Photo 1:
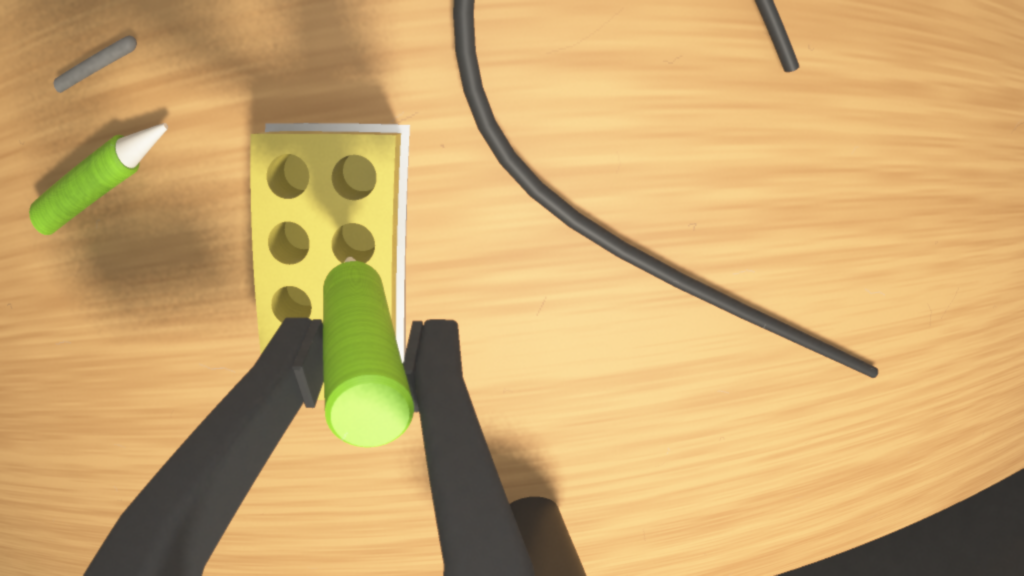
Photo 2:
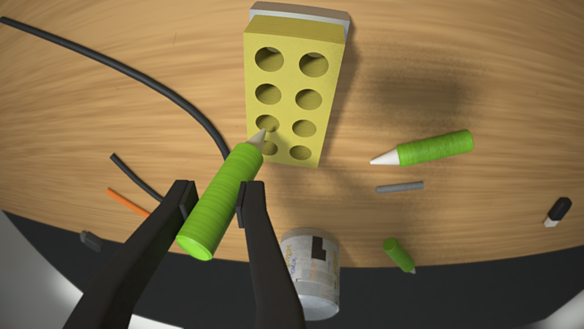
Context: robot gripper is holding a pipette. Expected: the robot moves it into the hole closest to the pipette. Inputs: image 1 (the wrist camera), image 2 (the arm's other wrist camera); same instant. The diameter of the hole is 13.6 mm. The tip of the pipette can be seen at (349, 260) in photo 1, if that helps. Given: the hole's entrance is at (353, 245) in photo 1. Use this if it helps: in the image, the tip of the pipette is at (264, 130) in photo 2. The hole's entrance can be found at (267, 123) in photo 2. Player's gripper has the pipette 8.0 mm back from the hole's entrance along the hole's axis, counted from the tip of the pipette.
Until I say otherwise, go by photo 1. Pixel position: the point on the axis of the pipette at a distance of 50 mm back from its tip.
(360, 346)
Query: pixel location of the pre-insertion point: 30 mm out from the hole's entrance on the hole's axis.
(335, 273)
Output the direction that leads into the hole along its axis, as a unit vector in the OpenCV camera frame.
[-0.13, -0.31, 0.94]
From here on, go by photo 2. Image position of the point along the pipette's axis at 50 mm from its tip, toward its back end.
(220, 202)
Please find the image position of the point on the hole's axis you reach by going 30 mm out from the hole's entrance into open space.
(256, 166)
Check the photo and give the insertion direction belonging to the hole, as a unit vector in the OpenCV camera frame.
[0.12, -0.77, 0.62]
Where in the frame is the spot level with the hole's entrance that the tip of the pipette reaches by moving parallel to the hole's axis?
(267, 120)
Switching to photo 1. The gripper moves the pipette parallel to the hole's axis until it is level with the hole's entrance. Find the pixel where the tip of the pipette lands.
(354, 253)
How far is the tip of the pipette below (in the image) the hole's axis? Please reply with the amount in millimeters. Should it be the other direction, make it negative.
2.7
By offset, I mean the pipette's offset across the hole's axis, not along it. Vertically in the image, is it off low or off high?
Low
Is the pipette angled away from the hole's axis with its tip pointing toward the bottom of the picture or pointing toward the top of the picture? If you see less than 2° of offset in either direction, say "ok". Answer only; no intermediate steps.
up
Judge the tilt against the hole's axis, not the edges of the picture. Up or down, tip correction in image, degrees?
Down 6°
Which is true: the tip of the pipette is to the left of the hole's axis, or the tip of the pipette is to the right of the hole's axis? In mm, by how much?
right, 0.1 mm
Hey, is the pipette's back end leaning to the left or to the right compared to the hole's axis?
right
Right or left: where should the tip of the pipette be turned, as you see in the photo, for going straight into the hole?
right
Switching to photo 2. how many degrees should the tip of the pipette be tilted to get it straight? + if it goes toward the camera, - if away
+4°
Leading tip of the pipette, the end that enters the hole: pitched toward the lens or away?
Away
